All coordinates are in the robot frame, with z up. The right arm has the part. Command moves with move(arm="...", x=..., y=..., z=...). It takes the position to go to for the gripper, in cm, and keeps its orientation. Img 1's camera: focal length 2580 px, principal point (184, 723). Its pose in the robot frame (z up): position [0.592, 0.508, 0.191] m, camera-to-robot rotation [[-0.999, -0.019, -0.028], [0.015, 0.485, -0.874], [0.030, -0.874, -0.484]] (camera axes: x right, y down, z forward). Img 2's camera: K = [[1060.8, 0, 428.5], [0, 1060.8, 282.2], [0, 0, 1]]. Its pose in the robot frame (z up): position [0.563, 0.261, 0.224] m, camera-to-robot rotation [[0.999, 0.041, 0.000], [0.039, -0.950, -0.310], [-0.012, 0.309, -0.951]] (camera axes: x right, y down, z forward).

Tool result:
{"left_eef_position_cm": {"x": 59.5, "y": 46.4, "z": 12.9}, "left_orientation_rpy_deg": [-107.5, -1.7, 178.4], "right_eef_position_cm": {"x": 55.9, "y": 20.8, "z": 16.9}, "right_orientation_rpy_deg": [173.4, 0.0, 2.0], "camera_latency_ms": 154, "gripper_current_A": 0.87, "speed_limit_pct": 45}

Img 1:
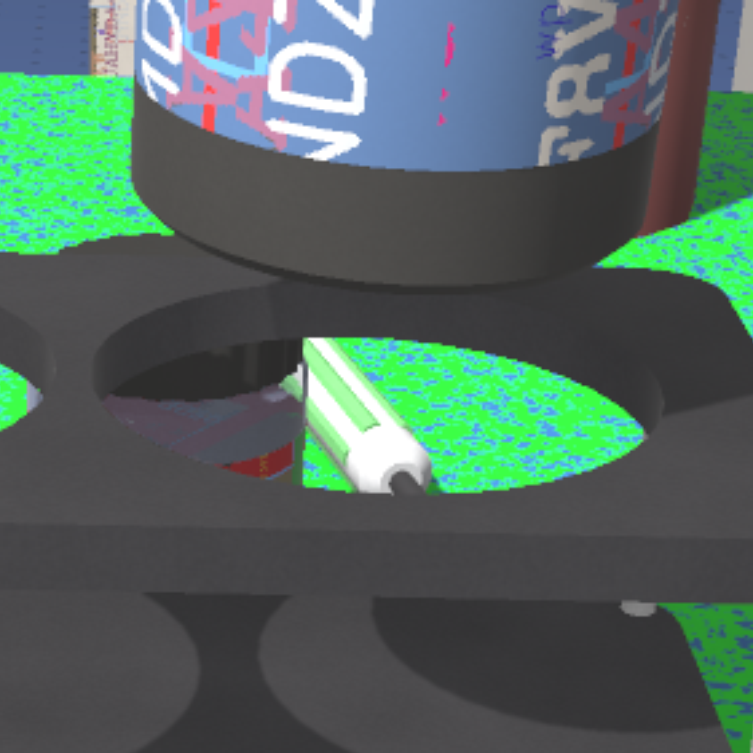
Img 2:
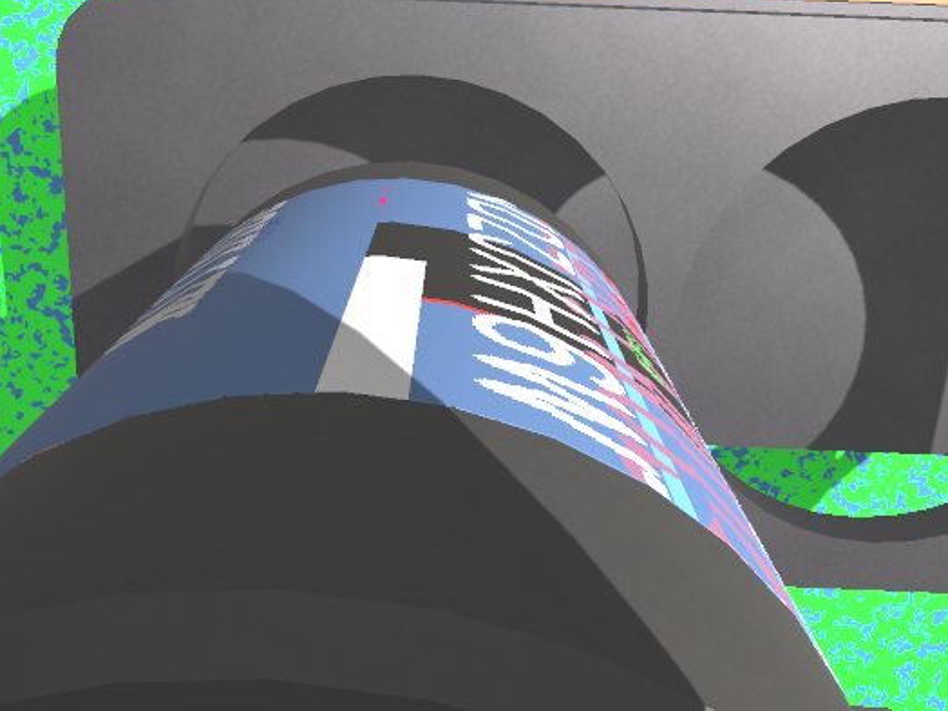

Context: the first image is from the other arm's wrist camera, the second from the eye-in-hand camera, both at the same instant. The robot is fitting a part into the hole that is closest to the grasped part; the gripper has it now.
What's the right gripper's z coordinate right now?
16.9

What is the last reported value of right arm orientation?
[173.4, 0.0, 2.0]

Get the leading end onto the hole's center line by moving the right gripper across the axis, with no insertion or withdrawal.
move(arm="right", x=55.9, y=21.2, z=16.9)

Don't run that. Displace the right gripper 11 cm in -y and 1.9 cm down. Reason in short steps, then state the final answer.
Now at {"x": 55.9, "y": 20.8, "z": 16.9}
Move by {"x": 0.0, "y": -11.0, "z": -1.9}
x: 55.9 + 0.0 = 55.9
y: 20.8 - 11.0 = 9.8
z: 16.9 - 1.9 = 15.0
So: move(arm="right", x=55.9, y=9.8, z=15.0)
